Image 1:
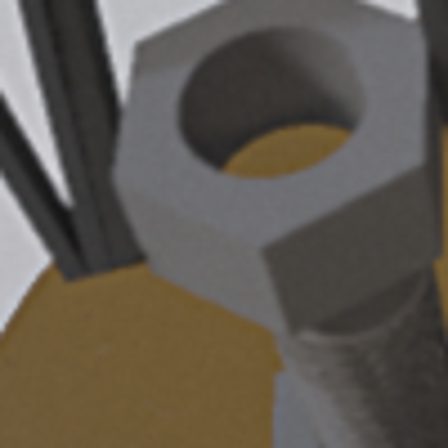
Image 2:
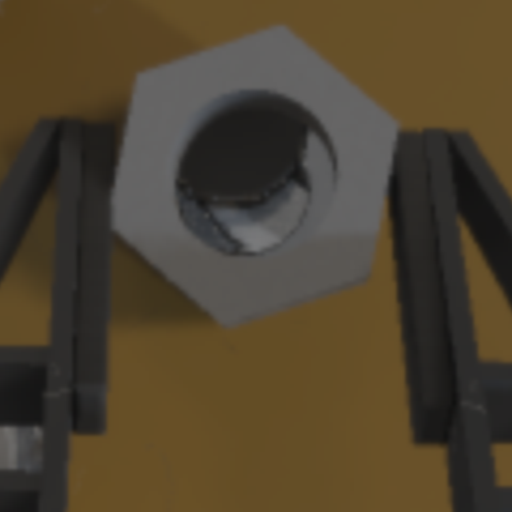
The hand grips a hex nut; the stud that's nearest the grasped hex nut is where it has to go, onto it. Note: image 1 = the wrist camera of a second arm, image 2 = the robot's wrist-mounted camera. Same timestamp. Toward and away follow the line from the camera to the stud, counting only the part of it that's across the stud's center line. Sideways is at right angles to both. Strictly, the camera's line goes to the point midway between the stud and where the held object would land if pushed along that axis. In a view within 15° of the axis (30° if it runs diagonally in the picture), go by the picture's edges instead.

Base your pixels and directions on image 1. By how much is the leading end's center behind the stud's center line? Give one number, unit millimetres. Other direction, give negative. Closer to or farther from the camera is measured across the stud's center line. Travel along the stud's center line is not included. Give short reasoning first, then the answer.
Leading end at (300, 198), stud at (341, 263)
Gap along the axis ≈ 1.0 mm
Pushed straight on, it lands at (303, 206)
Its miss has a component of 65.6 px away from the viewer
Scale that way ≈ 12.89 px/mm
Offset = 65.6 / 12.89 = 5.1 mm
So: 5.1
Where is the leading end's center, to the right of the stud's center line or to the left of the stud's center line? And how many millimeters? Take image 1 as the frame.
left, 1.4 mm
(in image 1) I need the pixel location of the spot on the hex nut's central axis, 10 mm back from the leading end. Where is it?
(272, 102)
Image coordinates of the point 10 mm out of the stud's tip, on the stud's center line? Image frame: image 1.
(317, 181)
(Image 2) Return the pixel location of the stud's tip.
(231, 127)
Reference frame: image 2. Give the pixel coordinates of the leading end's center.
(255, 187)
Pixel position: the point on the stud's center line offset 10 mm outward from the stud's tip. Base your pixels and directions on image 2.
(227, 99)
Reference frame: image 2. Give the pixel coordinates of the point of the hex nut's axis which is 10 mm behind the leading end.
(252, 173)
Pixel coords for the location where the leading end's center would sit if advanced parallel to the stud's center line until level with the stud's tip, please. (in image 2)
(255, 189)
